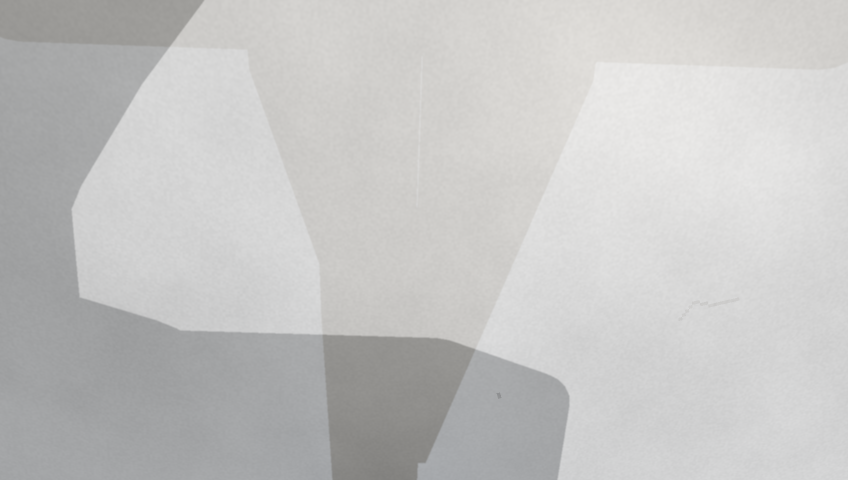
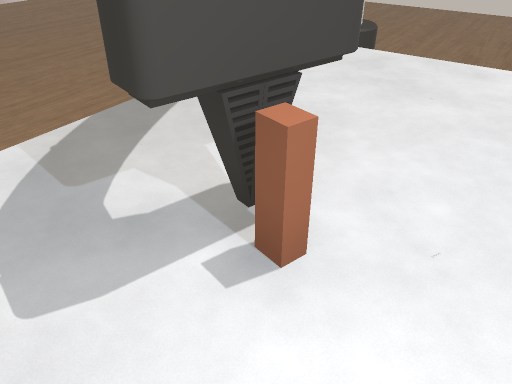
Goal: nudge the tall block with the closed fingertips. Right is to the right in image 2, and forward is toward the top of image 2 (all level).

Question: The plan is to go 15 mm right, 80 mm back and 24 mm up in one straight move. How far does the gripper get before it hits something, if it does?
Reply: About 18 mm
